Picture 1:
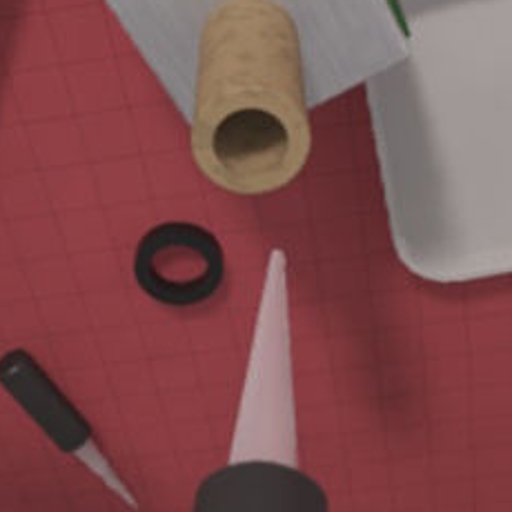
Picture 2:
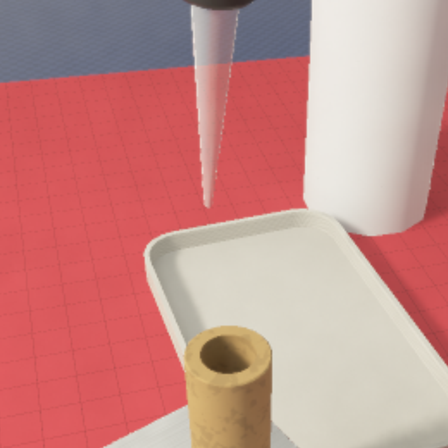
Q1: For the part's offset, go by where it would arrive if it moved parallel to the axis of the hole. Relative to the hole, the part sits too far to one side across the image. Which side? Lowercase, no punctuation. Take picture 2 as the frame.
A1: left
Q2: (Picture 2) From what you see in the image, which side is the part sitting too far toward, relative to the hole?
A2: The left
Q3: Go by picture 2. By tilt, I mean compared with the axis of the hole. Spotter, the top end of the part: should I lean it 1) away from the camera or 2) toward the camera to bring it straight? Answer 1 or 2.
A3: 1
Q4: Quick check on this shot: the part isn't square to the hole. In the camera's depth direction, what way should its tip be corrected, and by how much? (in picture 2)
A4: Toward the camera, 4°
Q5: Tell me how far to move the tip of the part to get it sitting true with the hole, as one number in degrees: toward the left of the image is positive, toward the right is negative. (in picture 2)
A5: -4°
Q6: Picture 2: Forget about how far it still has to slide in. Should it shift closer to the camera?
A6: Yes
